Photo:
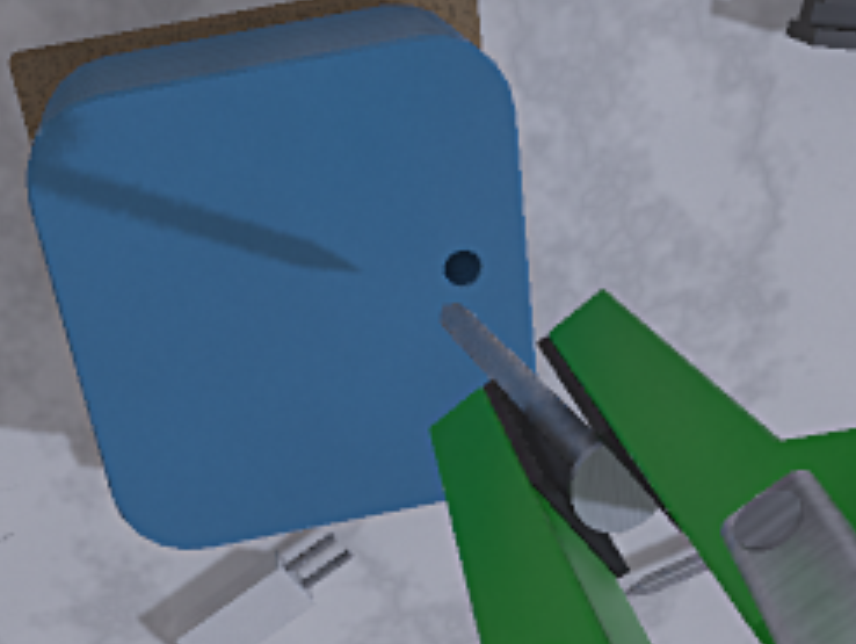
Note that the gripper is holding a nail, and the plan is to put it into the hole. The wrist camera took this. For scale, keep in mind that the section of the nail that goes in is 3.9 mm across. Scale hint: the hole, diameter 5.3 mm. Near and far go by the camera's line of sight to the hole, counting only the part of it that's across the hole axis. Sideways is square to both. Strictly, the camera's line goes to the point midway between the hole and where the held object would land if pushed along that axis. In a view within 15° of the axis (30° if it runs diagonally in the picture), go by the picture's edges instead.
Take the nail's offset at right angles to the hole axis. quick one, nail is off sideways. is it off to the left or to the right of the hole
to the left
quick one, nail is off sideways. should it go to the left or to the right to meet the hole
to the right
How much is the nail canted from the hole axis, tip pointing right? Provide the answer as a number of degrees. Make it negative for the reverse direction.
-5
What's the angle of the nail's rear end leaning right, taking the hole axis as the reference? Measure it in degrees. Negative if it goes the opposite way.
5
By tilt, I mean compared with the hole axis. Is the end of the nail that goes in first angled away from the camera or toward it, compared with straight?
away
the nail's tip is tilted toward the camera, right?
no
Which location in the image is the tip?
(443, 306)
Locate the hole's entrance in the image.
(462, 268)
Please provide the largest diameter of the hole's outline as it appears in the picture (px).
38 px
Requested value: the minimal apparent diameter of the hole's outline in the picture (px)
34 px
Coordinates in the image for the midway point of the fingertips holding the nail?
(552, 404)
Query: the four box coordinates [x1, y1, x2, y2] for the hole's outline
[444, 251, 481, 286]
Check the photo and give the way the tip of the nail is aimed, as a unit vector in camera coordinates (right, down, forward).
[-0.15, -0.33, 0.93]
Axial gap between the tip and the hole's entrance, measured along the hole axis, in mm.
8.7 mm
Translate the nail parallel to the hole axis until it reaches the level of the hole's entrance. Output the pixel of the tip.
(431, 283)
